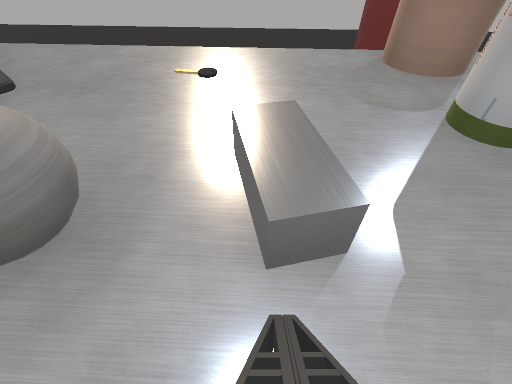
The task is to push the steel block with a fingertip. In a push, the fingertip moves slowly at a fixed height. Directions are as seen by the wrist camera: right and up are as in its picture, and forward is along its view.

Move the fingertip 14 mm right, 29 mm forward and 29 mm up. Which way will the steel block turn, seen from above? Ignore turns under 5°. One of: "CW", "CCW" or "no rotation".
CCW
